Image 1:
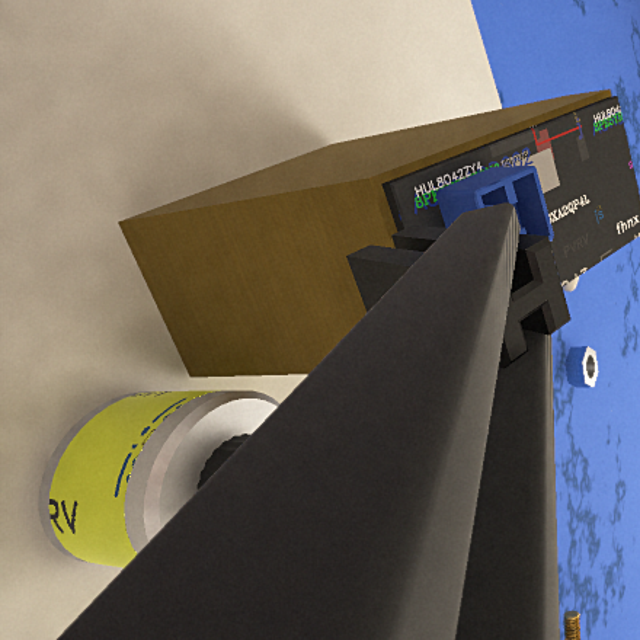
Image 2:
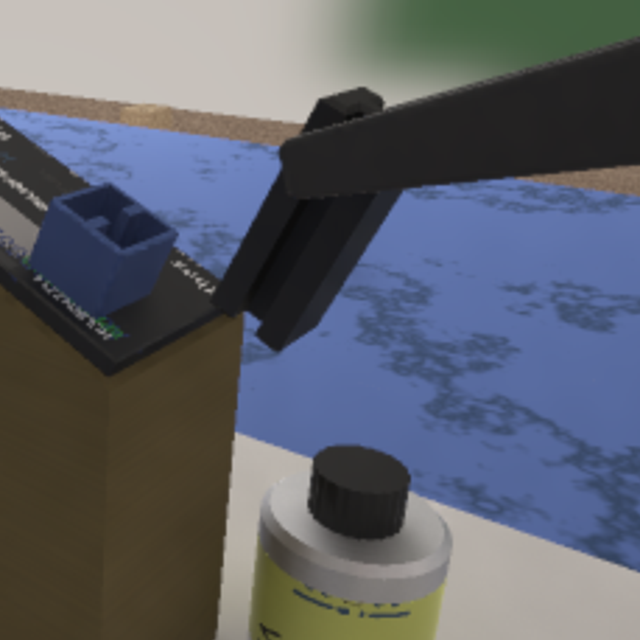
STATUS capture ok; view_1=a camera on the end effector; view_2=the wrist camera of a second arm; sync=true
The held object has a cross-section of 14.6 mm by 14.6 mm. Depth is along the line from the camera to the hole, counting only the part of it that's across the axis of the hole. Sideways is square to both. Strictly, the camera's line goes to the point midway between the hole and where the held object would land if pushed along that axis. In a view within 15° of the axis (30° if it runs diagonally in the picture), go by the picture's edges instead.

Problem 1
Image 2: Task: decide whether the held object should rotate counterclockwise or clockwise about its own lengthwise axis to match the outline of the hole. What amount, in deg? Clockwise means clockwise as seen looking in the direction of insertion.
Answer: 0°
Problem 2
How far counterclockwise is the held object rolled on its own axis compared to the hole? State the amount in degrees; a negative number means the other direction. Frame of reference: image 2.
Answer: 0
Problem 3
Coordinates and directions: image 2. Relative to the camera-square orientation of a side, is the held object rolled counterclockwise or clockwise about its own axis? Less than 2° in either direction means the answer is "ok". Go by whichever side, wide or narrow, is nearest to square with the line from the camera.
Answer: Clockwise
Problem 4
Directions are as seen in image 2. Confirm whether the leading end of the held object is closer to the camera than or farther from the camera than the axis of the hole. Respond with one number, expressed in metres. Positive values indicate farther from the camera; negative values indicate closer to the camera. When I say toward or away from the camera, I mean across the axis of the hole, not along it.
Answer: -0.015
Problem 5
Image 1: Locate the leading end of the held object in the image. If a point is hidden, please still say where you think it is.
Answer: [390, 274]
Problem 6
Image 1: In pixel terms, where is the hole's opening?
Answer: [517, 216]
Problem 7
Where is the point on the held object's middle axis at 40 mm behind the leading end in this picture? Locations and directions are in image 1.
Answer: [525, 300]
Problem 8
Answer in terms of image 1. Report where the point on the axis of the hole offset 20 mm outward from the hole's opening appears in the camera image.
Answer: [577, 219]
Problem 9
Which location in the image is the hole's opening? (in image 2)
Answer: [116, 215]
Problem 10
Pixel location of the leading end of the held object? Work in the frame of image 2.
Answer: [261, 317]
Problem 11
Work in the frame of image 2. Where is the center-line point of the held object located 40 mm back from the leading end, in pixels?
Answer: [378, 118]
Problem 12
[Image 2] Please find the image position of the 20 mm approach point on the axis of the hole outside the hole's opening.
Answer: [154, 127]
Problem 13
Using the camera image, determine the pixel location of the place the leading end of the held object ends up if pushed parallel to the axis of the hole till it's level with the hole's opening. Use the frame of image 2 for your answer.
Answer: [255, 327]
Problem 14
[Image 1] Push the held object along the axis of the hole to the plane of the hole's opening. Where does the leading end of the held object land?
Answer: [384, 273]
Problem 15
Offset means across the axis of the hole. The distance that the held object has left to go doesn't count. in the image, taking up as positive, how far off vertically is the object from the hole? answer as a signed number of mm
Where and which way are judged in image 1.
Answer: -15 mm
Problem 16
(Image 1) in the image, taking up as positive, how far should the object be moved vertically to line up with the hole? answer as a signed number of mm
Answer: +15 mm
